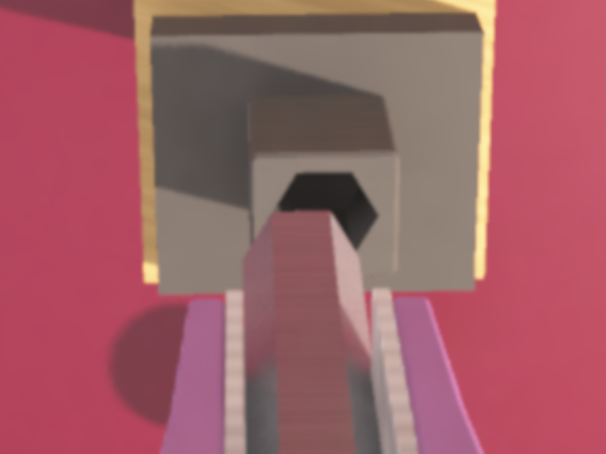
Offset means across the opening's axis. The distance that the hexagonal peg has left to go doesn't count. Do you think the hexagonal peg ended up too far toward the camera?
Yes
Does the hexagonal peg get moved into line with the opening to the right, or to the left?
right
